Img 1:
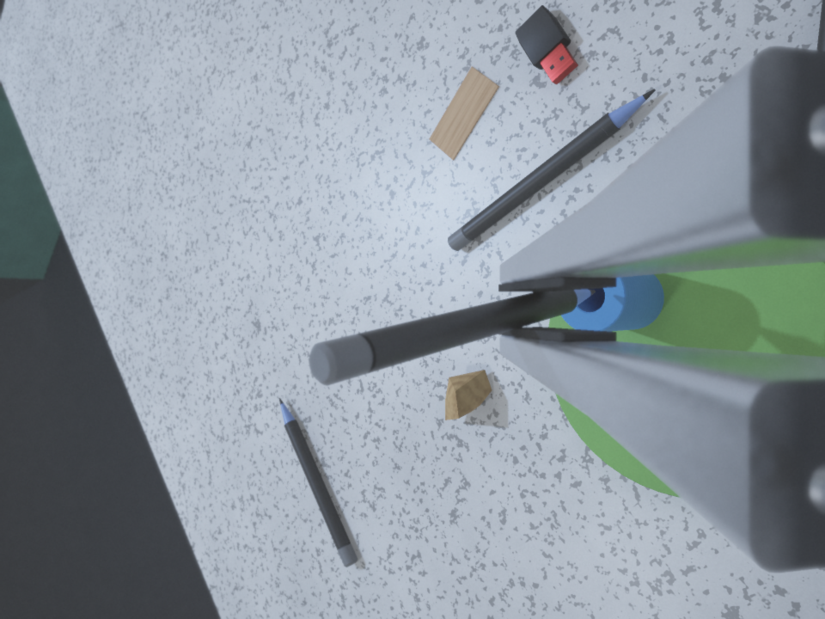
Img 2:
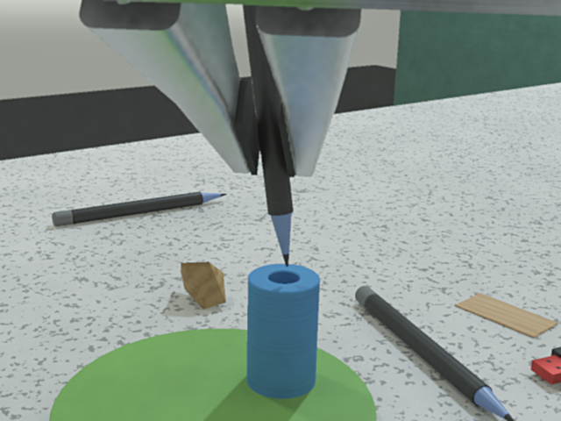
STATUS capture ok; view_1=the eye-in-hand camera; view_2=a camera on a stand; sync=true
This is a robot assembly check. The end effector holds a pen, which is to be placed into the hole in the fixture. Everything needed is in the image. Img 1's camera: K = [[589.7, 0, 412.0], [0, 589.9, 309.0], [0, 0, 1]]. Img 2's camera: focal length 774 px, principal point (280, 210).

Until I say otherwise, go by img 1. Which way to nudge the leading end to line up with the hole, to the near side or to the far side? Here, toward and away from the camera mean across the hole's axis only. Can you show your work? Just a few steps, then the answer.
Img 1: leading end at (594, 291), hole at (589, 296)
Img 2: leading end at (287, 266), hole at (284, 277)
Let g be the gap along the axis, d the offset away from img 1's camera, and s the offset downward in img 1
s ≈ -1.7 mm
In img 1 it looks -1.5 mm out along the axis: 0.4 g + 0.92 d + 0.01 s = -1.5
In img 2 it looks 3.5 mm out along the axis: 0.92 g + 0.39 d + 0.07 s = 3.5
Solving: g = 5.7 mm, d = -4.1 mm
Answer: far side

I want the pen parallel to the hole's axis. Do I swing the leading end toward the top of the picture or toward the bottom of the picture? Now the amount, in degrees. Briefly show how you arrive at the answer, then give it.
Leading end at (594, 291)
50 mm back along its center line: (504, 315)
If it were straight, that would be at (517, 287)
The difference has a component of 29.2 px toward the bottom of the picture
At about 3.75 px/mm, that's 29.2 / 3.75 = 7.8 mm
Its back end leans asin(7.8 / 50) = 9° that way, so its leading end points toward the top of the picture
Answer: down, 9°

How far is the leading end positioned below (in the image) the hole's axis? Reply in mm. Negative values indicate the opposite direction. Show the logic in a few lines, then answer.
Leading end at (594, 291), hole at (589, 296)
Gap along the axis ≈ 5.7 mm
Pushed straight in, it lands at (601, 291)
Its miss has a component of 5.0 px toward the top of the picture
Scale that way ≈ 2.95 px/mm
Offset = 5.0 / 2.95 = 1.7 mm
Answer: -1.7

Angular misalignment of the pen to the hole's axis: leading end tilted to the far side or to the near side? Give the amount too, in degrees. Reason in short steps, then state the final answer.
Leading end at (594, 291)
50 mm back along its center line: (504, 315)
If it were straight, that would be at (517, 287)
The difference has a component of 12.5 px to the far side
At about 3.27 px/mm, that's 12.5 / 3.27 = 3.8 mm
Its back end leans asin(3.8 / 50) = 4° that way, so its leading end points to the near side
Answer: near side, 4°
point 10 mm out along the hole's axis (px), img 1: (576, 295)
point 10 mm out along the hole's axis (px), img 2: (284, 249)
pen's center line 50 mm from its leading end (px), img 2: (269, 117)
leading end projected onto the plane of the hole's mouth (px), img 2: (286, 282)

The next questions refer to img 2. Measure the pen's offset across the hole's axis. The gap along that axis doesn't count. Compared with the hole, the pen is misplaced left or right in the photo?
Right

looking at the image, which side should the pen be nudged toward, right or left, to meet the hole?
left

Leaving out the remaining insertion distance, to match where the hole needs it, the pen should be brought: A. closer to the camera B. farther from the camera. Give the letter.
B

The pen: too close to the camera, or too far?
Too close
